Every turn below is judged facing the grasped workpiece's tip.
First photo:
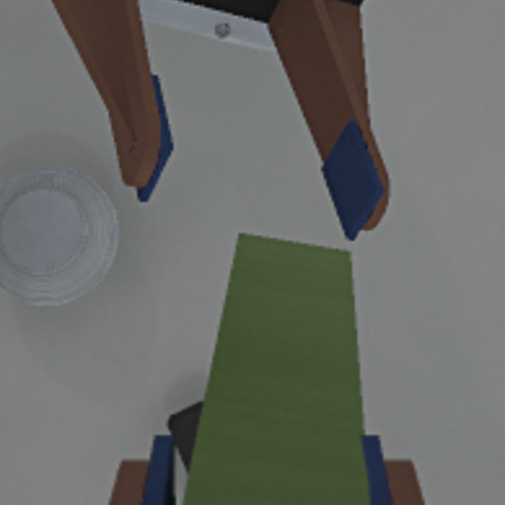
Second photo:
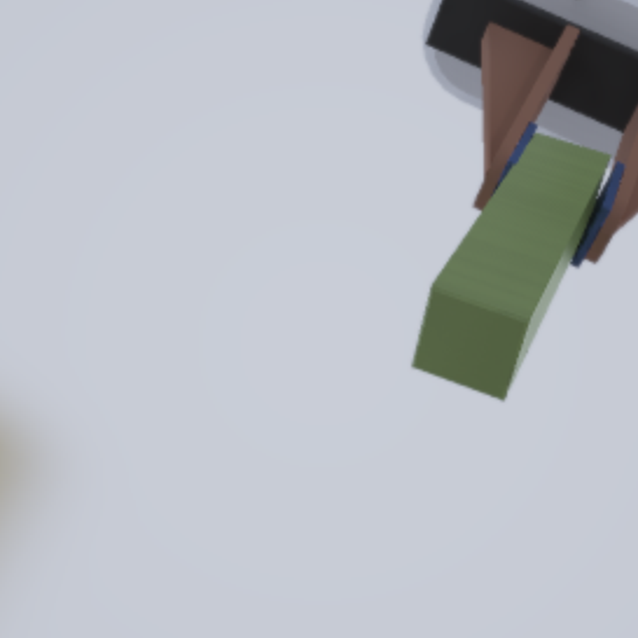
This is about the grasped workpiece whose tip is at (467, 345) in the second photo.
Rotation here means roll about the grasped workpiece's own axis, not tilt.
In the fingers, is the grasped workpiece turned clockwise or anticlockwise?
anticlockwise
